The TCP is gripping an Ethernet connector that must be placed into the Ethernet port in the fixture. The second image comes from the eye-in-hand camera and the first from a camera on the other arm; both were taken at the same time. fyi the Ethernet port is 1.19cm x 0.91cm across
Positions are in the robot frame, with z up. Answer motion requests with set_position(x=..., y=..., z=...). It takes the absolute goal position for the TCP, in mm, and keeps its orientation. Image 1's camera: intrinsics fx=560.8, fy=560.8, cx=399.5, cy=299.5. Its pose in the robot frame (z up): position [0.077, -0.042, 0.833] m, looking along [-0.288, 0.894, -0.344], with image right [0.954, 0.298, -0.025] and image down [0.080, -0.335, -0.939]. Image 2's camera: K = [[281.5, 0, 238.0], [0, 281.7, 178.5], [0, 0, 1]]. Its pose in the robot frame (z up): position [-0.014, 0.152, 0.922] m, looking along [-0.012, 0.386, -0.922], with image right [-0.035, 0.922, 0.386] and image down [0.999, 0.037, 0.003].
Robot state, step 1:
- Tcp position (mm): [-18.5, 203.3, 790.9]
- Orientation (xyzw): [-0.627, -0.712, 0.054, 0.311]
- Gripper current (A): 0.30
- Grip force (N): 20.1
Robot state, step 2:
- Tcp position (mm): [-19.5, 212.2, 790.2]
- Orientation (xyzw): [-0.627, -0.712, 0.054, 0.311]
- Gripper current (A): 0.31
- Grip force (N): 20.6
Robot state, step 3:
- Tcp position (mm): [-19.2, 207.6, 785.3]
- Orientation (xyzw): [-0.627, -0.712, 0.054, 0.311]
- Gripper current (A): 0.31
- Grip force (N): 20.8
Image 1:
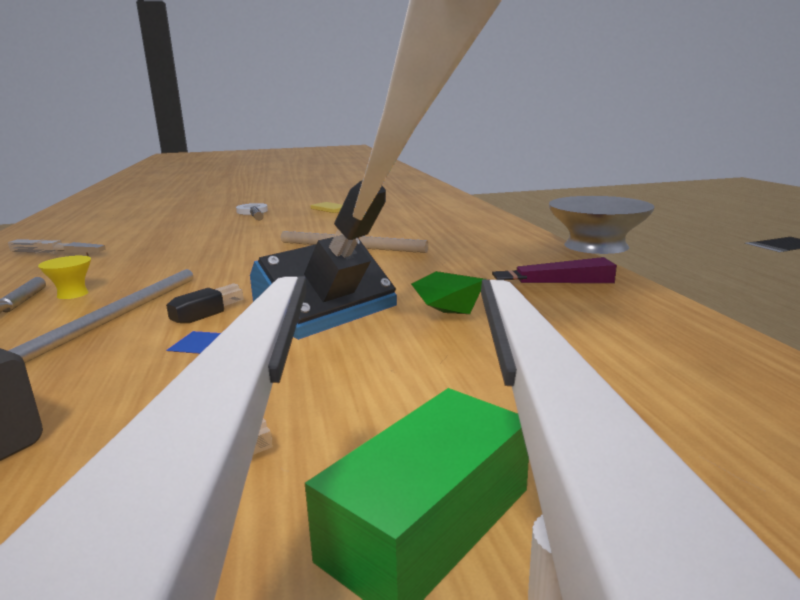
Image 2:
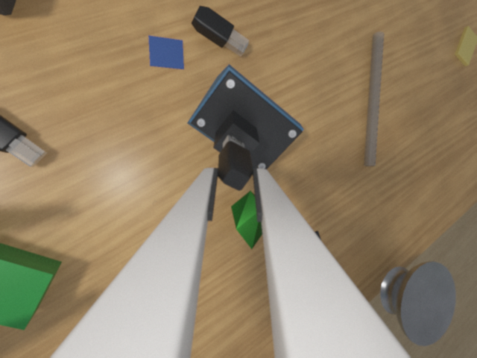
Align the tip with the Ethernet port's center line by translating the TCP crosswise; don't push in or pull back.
set_position(x=-17.4, y=209.8, z=785.0)

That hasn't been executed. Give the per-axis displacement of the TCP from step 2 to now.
[0.3, -4.6, -4.9]

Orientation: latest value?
[-0.627, -0.712, 0.054, 0.311]
